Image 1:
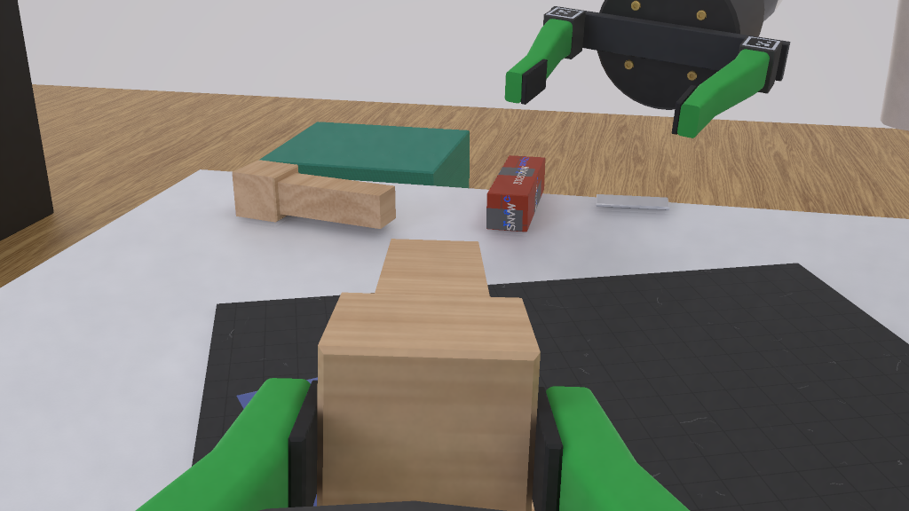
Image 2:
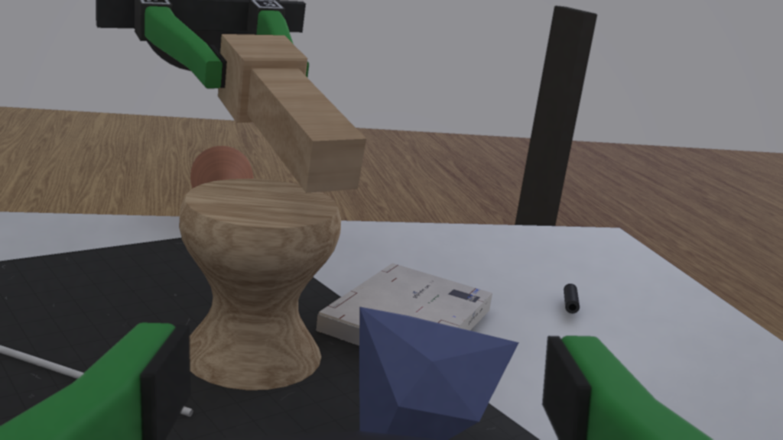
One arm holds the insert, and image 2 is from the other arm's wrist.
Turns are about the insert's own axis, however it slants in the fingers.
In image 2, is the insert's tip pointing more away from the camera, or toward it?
toward
